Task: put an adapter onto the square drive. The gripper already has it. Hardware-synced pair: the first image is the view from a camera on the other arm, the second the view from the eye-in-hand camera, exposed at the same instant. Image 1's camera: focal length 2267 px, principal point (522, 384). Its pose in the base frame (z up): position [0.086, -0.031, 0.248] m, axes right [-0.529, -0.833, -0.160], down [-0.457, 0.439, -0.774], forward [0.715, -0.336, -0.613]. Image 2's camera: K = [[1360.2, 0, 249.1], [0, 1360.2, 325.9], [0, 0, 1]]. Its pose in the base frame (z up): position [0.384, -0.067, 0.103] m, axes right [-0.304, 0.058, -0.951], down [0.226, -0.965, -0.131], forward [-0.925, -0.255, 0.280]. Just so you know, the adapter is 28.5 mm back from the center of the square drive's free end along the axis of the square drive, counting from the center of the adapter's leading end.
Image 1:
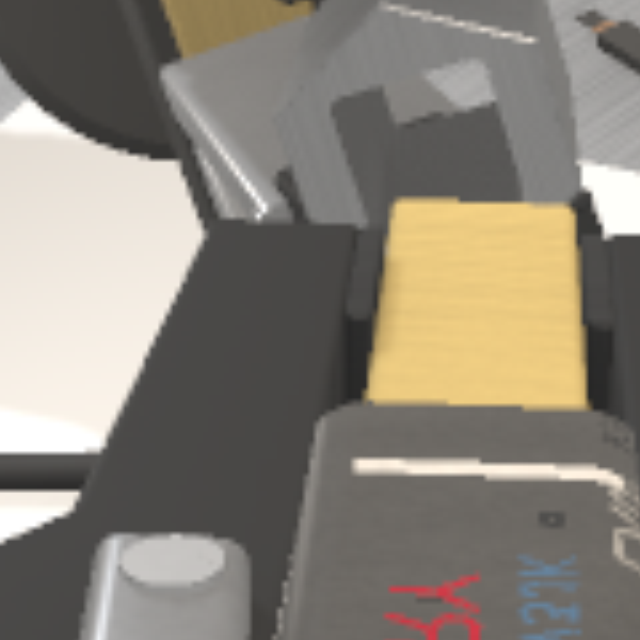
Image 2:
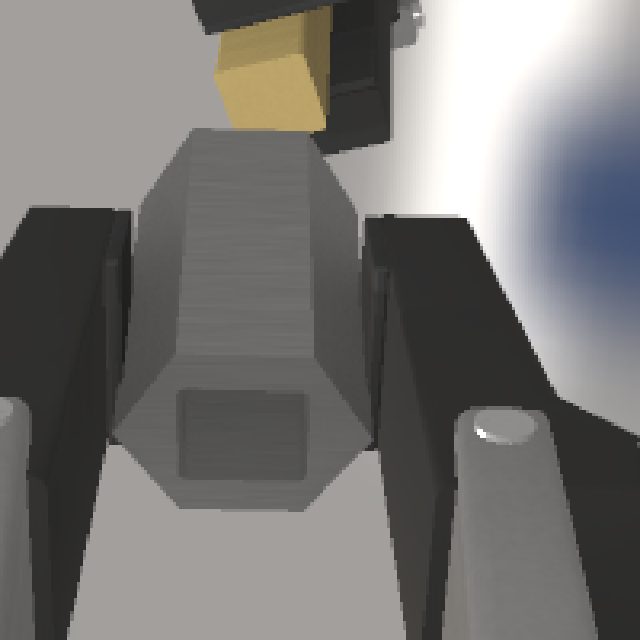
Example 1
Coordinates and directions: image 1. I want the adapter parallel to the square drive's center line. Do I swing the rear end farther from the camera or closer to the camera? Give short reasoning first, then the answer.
Leading end at (428, 154)
30 mm back along its center line: (438, 65)
If it were straight, that would be at (439, 49)
The difference has a component of 16.3 px farther from the camera
At about 10.33 px/mm, that's 16.3 / 10.33 = 1.6 mm
Its rear end leans asin(1.6 / 30) = 3° that way, so its leading end points closer to the camera
So: closer

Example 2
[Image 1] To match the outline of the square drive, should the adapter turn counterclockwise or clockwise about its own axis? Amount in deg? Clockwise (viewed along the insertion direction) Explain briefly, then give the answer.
Across its leading end, its midline runs from (298, 192) to (560, 116)
Matched to the square drive, that would run from (290, 149) to (565, 159)
So it's rolled about 19° clockwise
So: 19° counterclockwise

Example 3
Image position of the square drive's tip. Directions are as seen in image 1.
(480, 287)

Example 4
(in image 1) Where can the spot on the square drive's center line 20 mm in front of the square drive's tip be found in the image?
(484, 190)

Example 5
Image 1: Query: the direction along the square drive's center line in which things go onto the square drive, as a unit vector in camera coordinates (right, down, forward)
[0.00, 0.42, -0.91]

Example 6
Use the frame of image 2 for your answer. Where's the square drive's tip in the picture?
(271, 101)

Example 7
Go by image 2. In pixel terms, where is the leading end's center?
(248, 206)

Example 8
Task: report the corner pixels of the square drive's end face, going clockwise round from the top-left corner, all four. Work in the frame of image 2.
(212, 74), (302, 52), (328, 128), (241, 148)

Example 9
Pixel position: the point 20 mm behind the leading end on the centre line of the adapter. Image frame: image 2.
(245, 320)

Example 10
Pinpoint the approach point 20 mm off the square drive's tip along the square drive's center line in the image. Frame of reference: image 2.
(262, 192)

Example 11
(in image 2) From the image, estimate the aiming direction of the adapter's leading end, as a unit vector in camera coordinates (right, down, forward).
[0.01, -0.68, 0.73]

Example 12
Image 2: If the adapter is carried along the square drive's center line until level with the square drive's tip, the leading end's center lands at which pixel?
(262, 73)

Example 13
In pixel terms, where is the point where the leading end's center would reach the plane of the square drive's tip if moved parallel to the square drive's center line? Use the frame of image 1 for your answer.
(414, 287)
